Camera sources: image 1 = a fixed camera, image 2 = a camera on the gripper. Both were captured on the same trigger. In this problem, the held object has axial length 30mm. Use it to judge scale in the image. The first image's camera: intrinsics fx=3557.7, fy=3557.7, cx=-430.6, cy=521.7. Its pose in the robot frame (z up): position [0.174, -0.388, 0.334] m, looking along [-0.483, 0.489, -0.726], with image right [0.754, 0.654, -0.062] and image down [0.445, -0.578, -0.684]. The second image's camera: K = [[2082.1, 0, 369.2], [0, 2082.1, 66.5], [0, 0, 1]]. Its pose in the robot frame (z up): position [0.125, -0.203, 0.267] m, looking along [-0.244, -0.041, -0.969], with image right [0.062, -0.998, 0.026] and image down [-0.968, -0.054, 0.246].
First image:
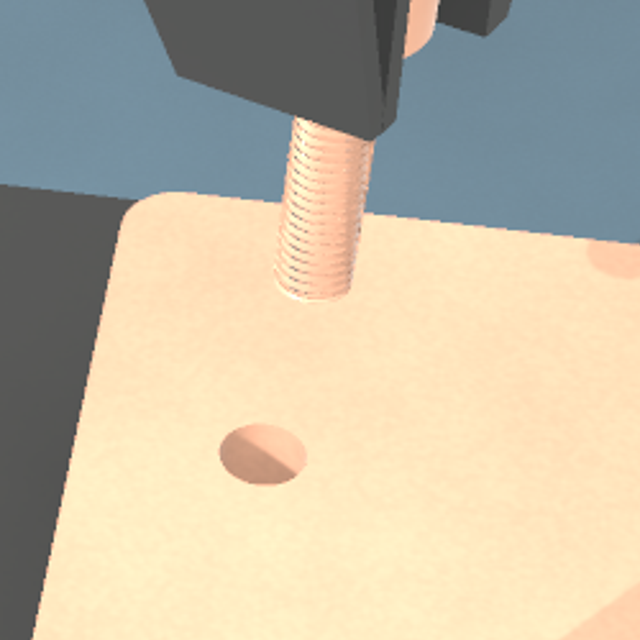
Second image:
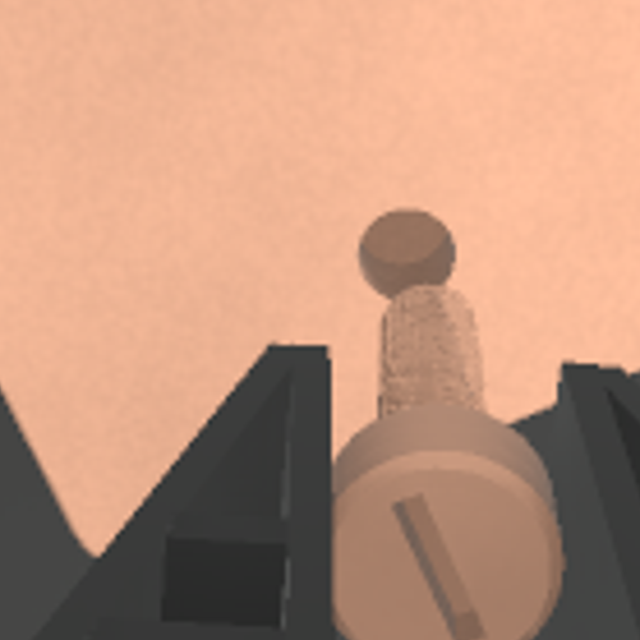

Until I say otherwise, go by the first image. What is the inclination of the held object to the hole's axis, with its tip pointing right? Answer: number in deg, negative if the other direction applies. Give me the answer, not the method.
-1
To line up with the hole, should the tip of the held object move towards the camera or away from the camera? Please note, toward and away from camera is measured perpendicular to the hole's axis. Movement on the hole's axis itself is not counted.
away
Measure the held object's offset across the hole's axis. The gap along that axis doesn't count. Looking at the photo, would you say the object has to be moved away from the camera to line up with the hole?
Yes
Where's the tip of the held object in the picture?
[312, 280]
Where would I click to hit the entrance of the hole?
[262, 454]
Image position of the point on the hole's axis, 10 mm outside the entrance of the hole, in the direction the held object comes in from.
[273, 363]
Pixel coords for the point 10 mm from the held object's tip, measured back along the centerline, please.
[327, 176]
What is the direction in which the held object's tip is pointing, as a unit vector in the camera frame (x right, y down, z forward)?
[0.04, 0.71, 0.71]
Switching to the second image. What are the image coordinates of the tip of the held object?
[428, 328]
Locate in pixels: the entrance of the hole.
[406, 255]
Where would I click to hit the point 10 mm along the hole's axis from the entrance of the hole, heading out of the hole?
[413, 306]
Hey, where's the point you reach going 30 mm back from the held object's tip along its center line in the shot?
[439, 567]
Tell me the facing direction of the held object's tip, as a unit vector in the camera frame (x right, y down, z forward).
[0.01, -0.24, 0.97]
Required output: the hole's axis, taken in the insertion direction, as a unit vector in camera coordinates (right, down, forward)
[-0.03, -0.25, 0.97]
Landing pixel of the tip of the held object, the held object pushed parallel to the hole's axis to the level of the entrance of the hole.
[413, 220]
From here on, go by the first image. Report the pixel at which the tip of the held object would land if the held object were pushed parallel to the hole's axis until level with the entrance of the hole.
[288, 470]
